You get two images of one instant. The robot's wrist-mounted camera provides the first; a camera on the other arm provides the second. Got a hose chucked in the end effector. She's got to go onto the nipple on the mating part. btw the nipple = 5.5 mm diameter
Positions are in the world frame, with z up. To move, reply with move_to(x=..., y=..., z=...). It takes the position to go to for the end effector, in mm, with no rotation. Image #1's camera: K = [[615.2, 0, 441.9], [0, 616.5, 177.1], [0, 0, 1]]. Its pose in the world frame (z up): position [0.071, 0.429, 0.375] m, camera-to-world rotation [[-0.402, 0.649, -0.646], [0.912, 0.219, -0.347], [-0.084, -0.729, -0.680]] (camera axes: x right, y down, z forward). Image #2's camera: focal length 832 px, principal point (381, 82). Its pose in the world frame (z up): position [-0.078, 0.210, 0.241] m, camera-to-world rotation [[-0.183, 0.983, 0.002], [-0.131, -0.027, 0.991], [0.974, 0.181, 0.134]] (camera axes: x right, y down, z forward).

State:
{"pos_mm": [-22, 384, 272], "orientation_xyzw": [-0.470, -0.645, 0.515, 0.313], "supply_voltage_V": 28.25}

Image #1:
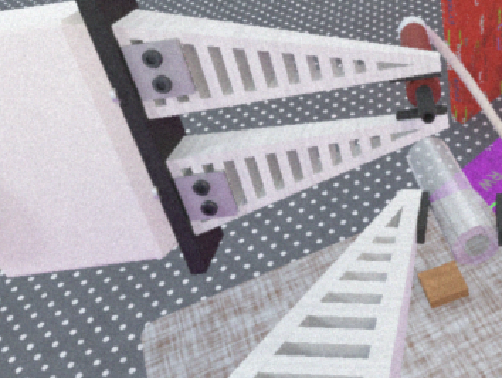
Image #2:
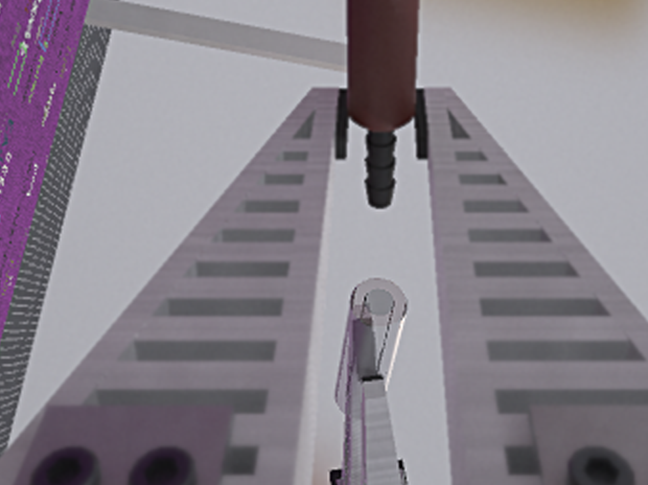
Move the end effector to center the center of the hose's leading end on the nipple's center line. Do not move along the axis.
move_to(x=-23, y=386, z=272)
